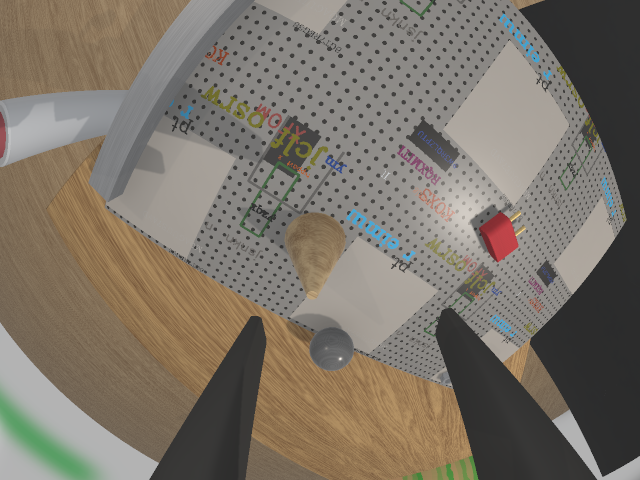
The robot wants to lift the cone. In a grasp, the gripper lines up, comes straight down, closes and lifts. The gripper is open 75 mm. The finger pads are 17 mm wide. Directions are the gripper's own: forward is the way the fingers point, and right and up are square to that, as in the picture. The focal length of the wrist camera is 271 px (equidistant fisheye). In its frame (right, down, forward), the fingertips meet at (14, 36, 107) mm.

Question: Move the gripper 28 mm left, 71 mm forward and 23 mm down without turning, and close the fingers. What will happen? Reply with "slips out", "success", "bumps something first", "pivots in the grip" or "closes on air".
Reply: success

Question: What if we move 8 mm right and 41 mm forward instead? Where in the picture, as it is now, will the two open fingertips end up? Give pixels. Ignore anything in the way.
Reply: (291, 275) and (426, 270)

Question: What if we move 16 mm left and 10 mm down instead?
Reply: (234, 341) and (401, 339)
